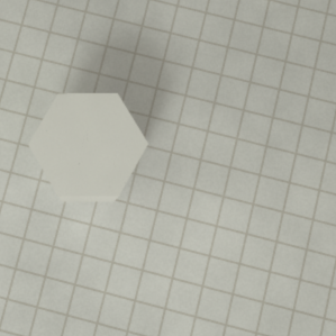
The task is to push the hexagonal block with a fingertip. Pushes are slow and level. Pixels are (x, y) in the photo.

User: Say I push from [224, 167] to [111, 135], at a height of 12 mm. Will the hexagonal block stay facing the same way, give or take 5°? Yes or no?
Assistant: No
